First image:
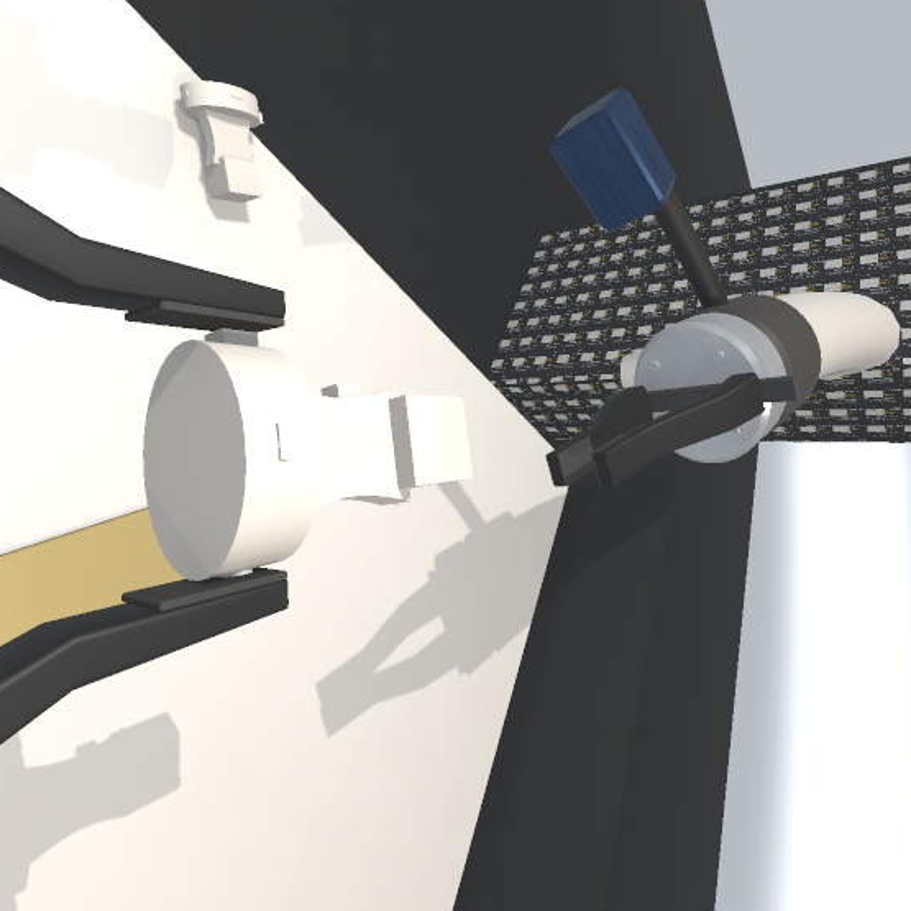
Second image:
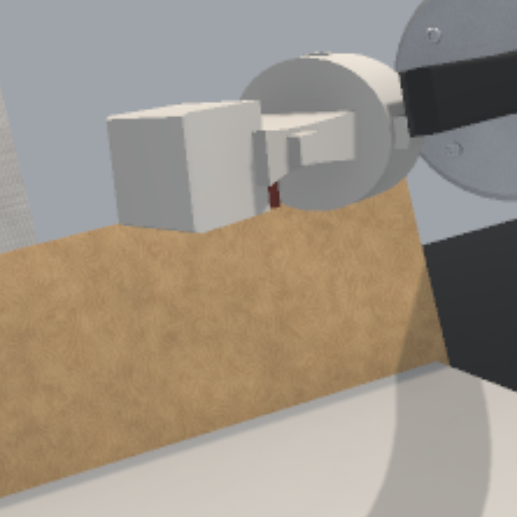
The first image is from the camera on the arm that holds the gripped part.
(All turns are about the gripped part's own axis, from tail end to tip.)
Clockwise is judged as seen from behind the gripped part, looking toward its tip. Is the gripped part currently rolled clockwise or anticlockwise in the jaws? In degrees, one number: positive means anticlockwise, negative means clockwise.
7
